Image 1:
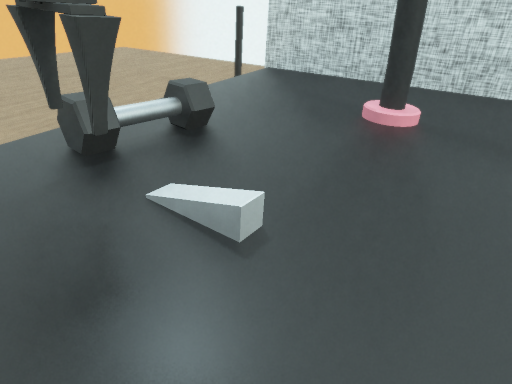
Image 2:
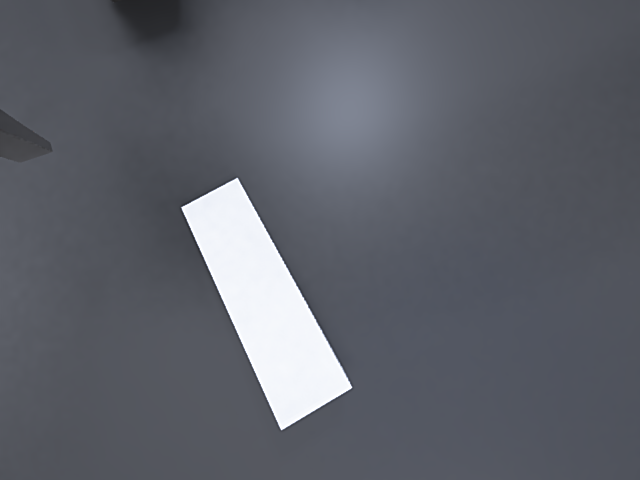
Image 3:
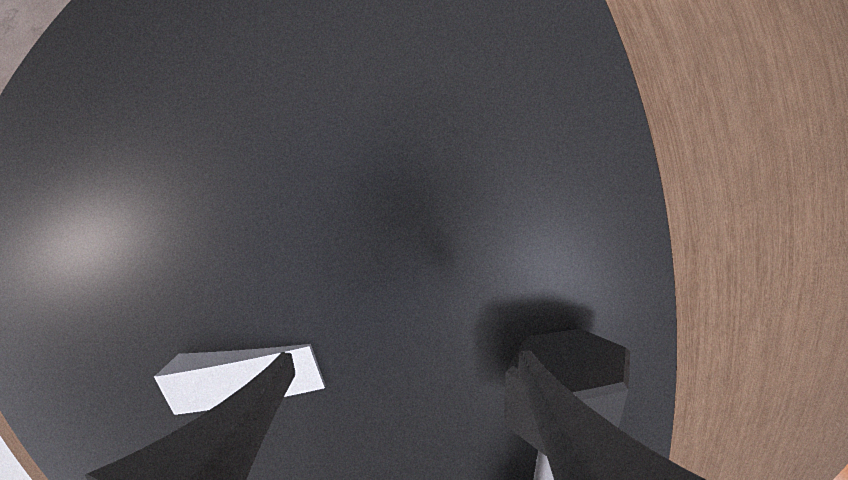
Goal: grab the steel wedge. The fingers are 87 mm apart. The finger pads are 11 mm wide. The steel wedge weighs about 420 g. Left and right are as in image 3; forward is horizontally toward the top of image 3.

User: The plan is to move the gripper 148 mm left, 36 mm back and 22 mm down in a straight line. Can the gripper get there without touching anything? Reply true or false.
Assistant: true
